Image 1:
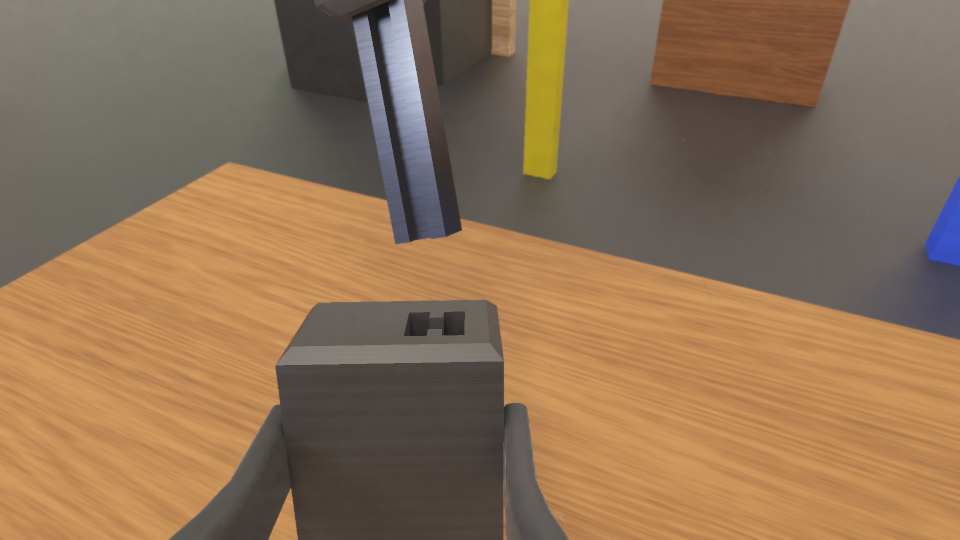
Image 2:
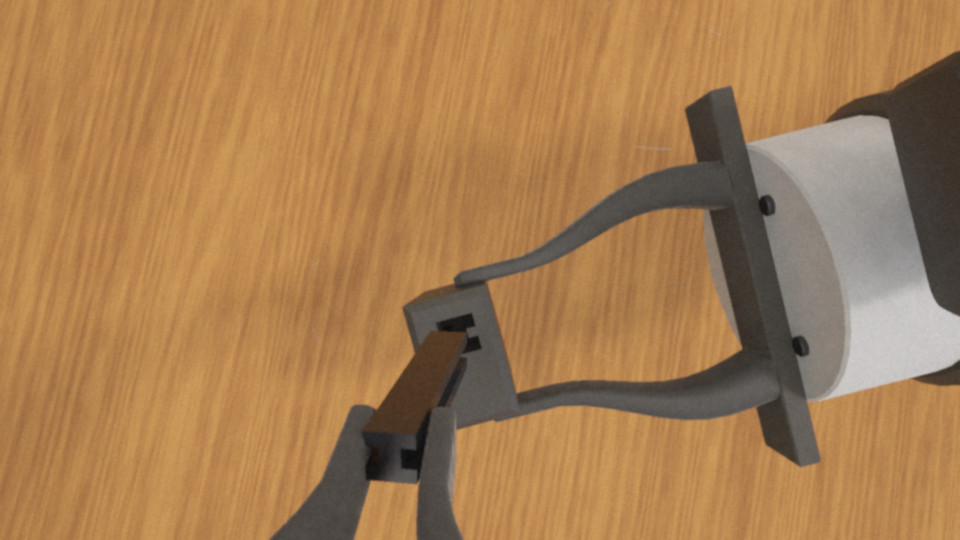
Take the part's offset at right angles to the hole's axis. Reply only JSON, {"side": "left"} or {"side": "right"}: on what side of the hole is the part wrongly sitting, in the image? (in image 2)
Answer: {"side": "left"}
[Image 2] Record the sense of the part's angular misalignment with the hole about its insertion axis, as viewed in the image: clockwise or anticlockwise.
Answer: clockwise
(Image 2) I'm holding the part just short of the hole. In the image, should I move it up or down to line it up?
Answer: up
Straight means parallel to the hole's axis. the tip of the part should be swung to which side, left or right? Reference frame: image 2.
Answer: left
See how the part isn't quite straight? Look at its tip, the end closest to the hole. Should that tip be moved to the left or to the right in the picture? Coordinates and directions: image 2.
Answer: Left
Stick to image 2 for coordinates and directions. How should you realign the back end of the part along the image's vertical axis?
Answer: Tilt it up
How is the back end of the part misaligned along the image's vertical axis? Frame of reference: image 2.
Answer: Tilted down
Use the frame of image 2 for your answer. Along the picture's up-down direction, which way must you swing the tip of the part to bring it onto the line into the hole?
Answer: Downward
